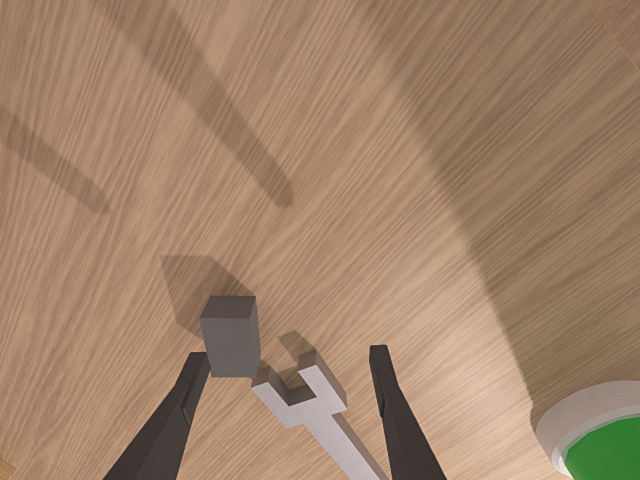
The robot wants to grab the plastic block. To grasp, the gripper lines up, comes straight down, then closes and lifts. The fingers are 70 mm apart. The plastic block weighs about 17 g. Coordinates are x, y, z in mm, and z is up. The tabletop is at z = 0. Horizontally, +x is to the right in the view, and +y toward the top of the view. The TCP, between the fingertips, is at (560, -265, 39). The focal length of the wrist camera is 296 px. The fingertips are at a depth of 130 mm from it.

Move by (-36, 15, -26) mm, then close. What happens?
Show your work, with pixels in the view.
Open fingertips: (148, 295) and (290, 290)
Their height above the table: 13 mm
Way in: clear.
Between the pads: nothing. They close 7 mm to the side of it.
Answer: The fingers miss it, and close on air.

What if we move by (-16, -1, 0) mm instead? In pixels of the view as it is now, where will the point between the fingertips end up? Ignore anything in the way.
(253, 359)

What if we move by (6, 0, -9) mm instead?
(304, 340)

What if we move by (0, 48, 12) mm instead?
(279, 281)

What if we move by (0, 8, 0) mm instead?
(288, 342)

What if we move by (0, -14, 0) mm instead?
(290, 378)

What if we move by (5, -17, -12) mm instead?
(302, 360)

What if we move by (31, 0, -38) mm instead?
(349, 300)
